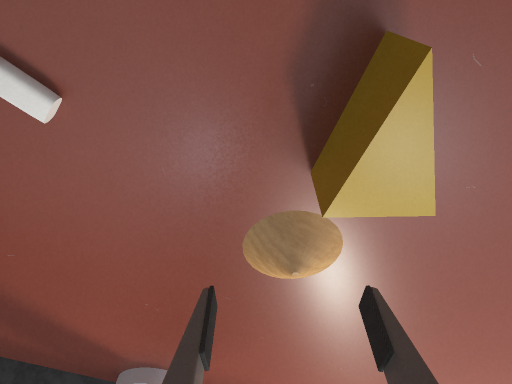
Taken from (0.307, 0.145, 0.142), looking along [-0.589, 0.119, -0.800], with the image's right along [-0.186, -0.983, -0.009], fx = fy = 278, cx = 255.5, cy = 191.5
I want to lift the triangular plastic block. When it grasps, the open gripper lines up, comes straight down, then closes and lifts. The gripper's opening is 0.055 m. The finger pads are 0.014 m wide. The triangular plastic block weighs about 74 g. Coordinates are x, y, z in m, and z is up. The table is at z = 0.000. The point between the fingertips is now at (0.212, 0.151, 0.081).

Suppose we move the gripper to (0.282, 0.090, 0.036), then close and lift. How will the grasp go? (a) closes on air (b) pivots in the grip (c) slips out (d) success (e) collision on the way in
d

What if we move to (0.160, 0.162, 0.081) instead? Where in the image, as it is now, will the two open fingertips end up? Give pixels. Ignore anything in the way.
(223, 358) and (334, 358)

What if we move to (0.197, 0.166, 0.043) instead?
(205, 249) and (310, 249)
